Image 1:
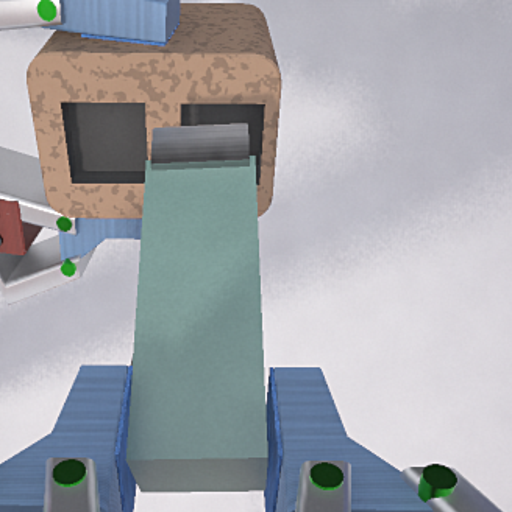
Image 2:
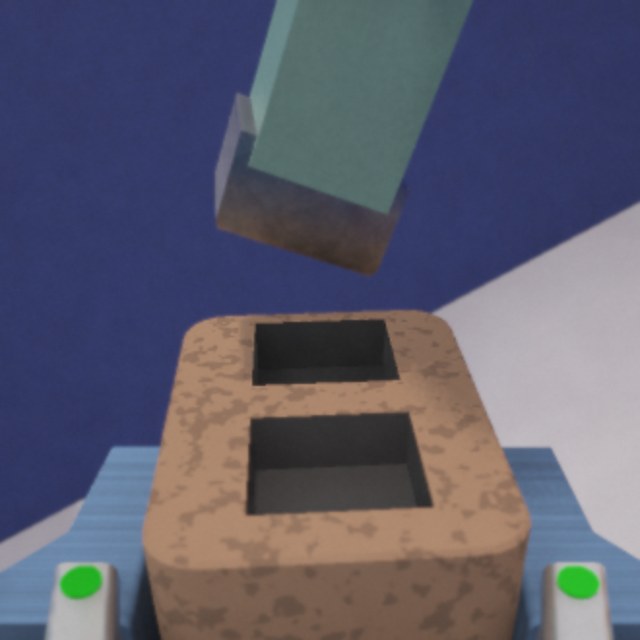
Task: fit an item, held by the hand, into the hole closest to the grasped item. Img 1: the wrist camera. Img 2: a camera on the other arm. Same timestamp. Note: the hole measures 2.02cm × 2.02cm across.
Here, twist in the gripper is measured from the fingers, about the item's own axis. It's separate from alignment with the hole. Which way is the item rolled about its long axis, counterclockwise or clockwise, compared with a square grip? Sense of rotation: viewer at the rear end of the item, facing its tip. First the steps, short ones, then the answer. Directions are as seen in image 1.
Across its tip, its midline runs from (160, 162) to (245, 158)
Square in the fingers, that would run from (160, 160) to (245, 160)
So it's rolled about 4° counterclockwise
=> counterclockwise
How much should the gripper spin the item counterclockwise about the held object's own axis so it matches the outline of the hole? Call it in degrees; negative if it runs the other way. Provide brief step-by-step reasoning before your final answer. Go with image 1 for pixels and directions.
Across its tip, its midline runs from (160, 162) to (245, 158)
Matched to the hole, that would run from (160, 160) to (245, 160)
So it's rolled about 4° counterclockwise
=> -4
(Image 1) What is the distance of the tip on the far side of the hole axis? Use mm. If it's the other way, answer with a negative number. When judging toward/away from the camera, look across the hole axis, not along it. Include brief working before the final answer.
Image 1: tip at (203, 160), hole at (221, 145)
Image 2: tip at (289, 226), hole at (323, 349)
Let g be the gap along the axis, d the offset away from image 1's camera, and s the offset to the right in image 1
s ≈ -4.3 mm
In image 1 it looks 2.9 mm out along the axis: 0.35 g + 0.94 d + 0.03 s = 2.9
In image 2 it looks 15.5 mm out along the axis: 0.9 g + 0.02 d + 0.44 s = 15.5
Solving: g = 19.4 mm, d = -4.0 mm
=> -4.0
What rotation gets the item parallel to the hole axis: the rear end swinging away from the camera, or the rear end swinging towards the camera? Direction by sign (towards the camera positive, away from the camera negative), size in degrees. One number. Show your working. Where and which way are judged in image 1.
If it were straight, the item would be seen about 22° from end-on
It's seen about 43° from end-on
Its rear end leans 43 - 22 = 21° away from the camera, so its tip points towards the camera
=> 21
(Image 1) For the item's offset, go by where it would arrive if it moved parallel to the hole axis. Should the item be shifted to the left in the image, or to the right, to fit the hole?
It should be shifted to the right.
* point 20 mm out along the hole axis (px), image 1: (222, 179)
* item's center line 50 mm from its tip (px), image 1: (201, 354)
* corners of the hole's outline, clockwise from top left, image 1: (180, 103), (265, 103), (259, 185), (181, 184)
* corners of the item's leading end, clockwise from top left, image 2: (217, 180), (348, 224), (369, 276), (217, 228)
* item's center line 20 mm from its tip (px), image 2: (345, 60)
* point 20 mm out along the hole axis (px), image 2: (319, 211)
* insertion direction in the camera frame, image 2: [0.01, 0.81, 0.58]
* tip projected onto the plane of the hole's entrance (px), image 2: (295, 364)
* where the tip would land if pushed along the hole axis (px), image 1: (204, 129)
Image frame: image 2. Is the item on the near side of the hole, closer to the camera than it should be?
Yes
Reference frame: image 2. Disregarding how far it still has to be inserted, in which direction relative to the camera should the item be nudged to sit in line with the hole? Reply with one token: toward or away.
away
